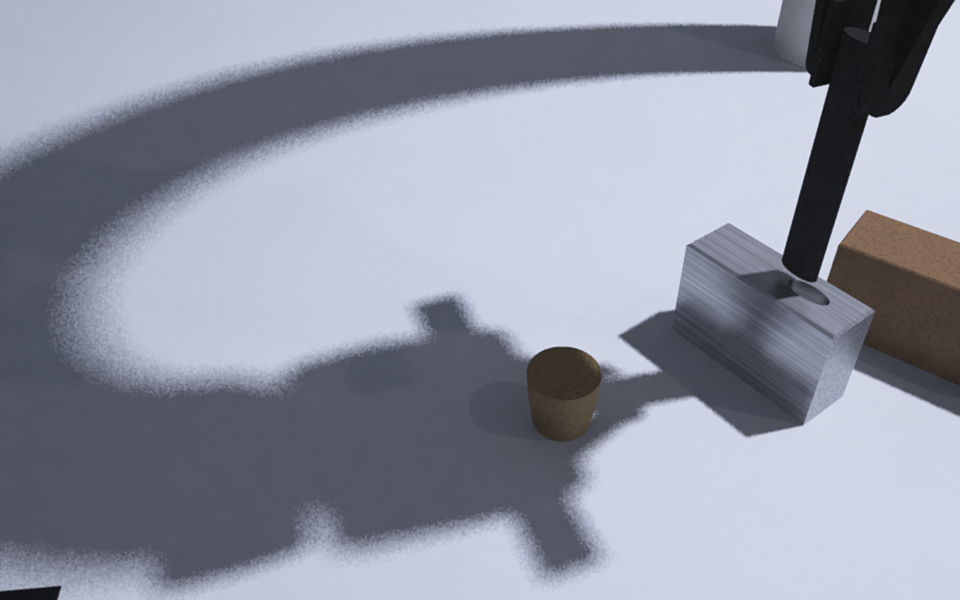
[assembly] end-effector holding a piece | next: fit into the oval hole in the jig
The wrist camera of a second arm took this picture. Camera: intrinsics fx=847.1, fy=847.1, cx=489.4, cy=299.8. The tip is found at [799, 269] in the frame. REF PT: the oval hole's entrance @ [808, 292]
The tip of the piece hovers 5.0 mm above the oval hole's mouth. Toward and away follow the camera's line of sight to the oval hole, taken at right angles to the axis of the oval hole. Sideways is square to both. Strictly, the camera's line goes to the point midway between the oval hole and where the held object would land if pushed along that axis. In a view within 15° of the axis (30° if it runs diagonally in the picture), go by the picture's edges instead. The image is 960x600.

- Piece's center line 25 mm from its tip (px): [817, 206]
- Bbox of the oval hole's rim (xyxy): [788, 279, 829, 305]
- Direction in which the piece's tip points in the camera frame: [0.01, 0.75, 0.66]
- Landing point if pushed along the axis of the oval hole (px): [795, 281]
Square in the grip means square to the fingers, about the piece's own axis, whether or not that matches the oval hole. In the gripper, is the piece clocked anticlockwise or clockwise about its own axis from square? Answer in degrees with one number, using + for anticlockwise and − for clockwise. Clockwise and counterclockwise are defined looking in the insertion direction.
+7
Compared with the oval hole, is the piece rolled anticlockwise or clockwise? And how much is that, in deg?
8° clockwise
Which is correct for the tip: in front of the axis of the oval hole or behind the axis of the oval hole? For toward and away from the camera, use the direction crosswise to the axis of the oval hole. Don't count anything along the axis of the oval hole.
Behind
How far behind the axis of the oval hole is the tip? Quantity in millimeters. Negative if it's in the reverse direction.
+3.8
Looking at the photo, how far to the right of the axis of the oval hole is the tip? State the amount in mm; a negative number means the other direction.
-4.8
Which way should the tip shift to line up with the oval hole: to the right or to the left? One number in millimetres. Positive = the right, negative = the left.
+4.8
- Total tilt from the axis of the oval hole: 0°
